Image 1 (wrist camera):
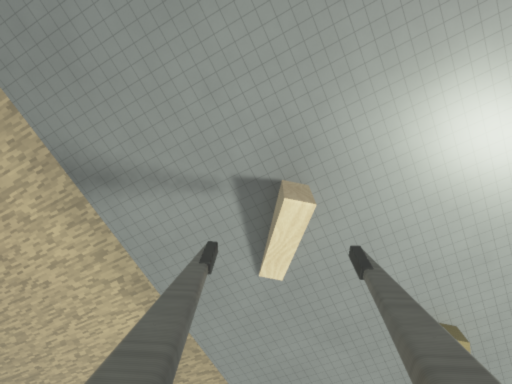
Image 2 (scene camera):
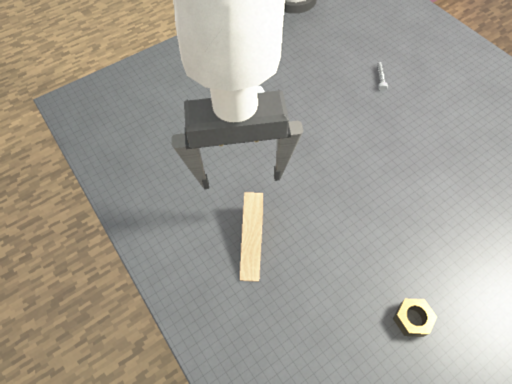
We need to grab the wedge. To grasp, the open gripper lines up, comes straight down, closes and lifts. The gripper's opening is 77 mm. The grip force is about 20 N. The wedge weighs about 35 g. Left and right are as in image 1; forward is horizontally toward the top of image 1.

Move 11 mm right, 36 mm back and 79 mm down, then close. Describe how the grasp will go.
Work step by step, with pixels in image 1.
Open fingertips: [247, 233] and [331, 236]
Their height above the table: 11 mm
Way in: clear.
The fingers overlap it by 16 mm from their tips.
Width at the pads: 24 mm
Once gripped, the pads press on it about 5° from head-on.
Weight: about 35 g
Center of mass: [286, 226], 11 mm horizontally from the middle of where it's gripped
The pads can hold that.
Answer: It's held firmly, and lifts cleanly.
